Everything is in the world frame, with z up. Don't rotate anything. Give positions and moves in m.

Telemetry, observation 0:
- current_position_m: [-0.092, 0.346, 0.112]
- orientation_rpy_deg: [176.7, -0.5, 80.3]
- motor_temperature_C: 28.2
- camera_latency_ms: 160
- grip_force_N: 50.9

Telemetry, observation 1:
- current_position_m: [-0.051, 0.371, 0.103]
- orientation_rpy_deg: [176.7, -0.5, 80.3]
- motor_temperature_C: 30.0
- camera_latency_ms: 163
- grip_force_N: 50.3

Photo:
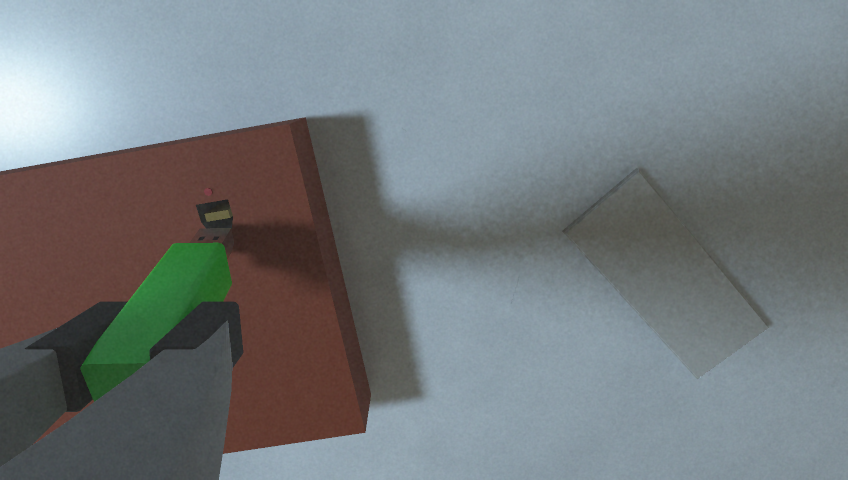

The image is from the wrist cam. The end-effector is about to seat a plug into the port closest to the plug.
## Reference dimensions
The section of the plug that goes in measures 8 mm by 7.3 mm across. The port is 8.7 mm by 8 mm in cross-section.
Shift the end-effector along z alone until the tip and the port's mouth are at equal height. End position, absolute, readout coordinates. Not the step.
[-0.051, 0.371, 0.100]
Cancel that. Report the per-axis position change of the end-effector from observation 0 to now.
[0.041, 0.025, -0.009]
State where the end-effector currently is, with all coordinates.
[-0.051, 0.371, 0.103]
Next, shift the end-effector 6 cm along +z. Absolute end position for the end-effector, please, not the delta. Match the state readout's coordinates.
[-0.051, 0.371, 0.163]
